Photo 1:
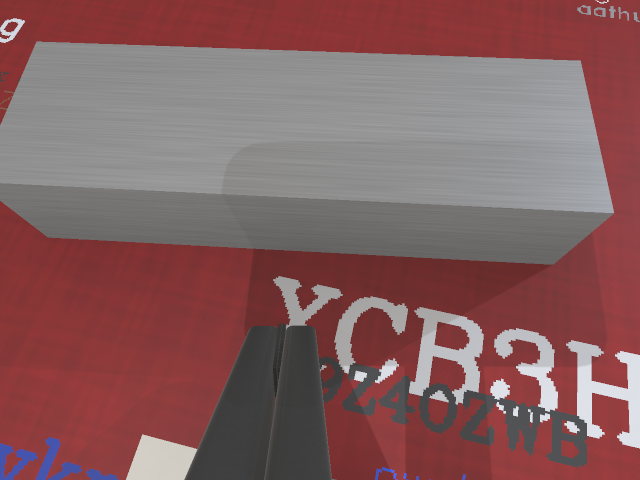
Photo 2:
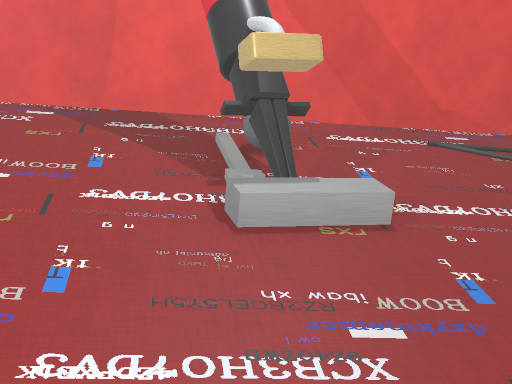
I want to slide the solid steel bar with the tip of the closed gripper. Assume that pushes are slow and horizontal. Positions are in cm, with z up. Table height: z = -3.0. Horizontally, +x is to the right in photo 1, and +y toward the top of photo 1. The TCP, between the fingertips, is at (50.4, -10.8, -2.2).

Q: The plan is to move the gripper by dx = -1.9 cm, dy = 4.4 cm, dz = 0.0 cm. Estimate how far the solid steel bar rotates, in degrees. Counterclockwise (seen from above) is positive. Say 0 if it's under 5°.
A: -17
